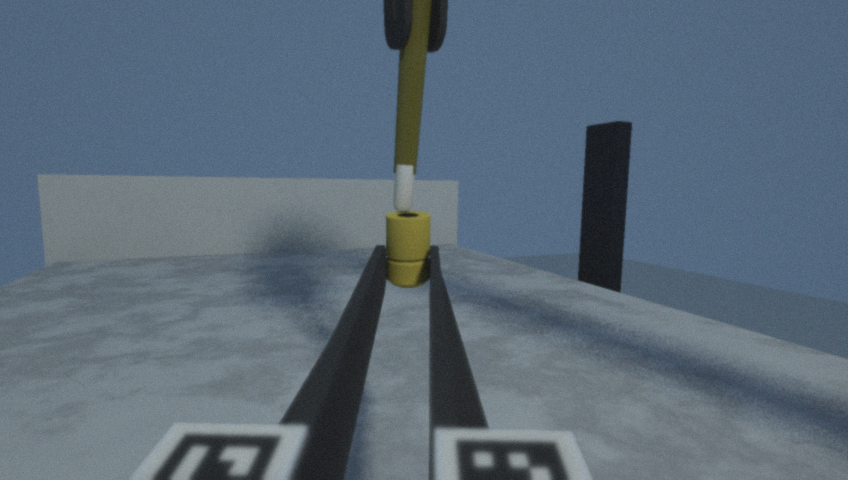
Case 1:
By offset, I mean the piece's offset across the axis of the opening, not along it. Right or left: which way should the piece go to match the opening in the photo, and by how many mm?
Right, 2.0 mm
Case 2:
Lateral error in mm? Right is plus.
-2.0 mm
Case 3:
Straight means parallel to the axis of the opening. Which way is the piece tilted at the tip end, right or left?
Left
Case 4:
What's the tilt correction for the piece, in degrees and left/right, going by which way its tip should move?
4° right
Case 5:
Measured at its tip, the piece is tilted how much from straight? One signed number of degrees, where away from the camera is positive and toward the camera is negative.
-5°
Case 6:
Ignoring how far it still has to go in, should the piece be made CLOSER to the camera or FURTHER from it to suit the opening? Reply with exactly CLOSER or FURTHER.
CLOSER
